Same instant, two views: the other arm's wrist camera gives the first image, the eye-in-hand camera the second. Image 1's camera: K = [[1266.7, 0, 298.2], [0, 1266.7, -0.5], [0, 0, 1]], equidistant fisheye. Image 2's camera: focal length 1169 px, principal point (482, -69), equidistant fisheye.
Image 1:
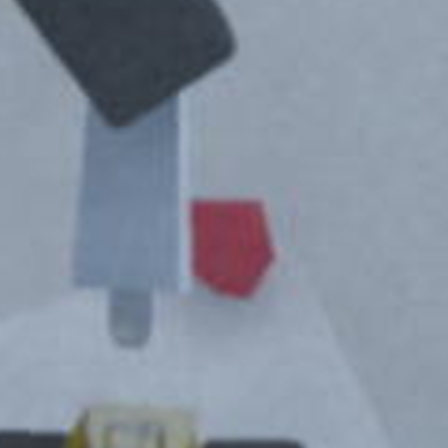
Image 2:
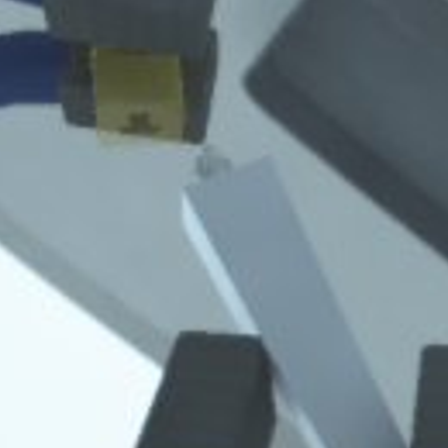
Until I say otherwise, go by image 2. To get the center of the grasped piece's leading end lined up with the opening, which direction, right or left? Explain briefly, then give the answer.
Leading end at (206, 150), opening at (140, 124)
Gap along the axis ≈ 4.5 mm
Pushed straight in, it lands at (201, 114)
Its miss has a component of 62.1 px right
Scale that way ≈ 9.17 px/mm
Offset = 62.1 / 9.17 = 6.8 mm
Final answer: Left
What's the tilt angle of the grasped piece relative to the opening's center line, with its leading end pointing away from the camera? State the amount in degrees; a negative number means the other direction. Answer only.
0
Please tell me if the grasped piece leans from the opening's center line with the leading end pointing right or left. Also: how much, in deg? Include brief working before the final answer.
Leading end at (206, 150)
30 mm back along its center line: (333, 400)
If it were straight, that would be at (250, 424)
The difference has a component of 86.3 px right
At about 10.39 px/mm, that's 86.3 / 10.39 = 8.3 mm
Its rear end leans asin(8.3 / 30) = 16° that way, so its leading end points left
Final answer: Left, 16 degrees
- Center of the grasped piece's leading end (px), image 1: (131, 348)
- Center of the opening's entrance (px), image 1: (134, 426)
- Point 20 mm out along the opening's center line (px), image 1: (131, 189)
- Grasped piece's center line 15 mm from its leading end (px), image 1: (136, 175)
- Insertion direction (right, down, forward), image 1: [-0.02, 1.00, 0.06]
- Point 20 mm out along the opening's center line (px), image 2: (160, 297)
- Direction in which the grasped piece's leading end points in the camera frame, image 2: [-0.50, -0.73, 0.47]
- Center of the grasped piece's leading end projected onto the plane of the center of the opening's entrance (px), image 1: (132, 396)
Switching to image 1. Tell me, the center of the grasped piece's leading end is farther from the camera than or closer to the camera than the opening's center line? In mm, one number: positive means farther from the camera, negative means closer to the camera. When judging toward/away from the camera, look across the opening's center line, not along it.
6.8
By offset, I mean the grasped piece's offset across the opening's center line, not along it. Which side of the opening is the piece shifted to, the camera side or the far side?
The far side, 6.8 mm.
